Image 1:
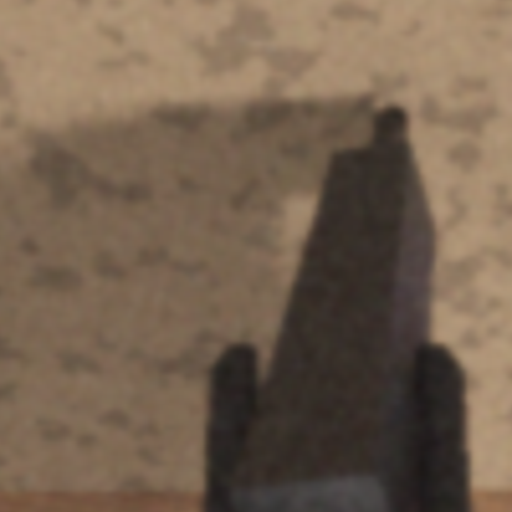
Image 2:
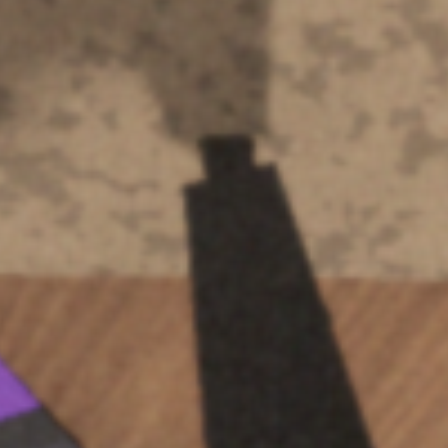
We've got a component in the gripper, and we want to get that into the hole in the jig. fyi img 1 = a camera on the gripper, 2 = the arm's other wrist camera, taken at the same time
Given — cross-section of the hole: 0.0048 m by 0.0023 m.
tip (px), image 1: (392, 138)
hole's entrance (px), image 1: (392, 132)
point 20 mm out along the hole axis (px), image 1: (398, 335)
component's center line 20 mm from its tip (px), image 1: (363, 323)
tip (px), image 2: (226, 152)
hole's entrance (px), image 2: (225, 146)
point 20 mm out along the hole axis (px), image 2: (237, 336)
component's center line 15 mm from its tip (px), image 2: (253, 276)
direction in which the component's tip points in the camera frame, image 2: [-0.20, -0.74, 0.64]
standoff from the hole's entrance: 0.1 cm
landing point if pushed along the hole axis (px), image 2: (225, 146)
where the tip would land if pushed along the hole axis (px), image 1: (392, 131)
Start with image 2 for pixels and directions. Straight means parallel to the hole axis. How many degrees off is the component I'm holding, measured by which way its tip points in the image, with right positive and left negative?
-6°
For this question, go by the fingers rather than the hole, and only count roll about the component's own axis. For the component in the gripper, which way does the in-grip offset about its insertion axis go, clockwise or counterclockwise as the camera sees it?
counterclockwise
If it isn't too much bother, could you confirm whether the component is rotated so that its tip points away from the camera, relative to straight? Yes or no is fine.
Yes
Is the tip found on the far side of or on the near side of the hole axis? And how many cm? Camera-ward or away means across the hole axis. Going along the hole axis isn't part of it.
0.0 cm
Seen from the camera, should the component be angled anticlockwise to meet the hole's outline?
No
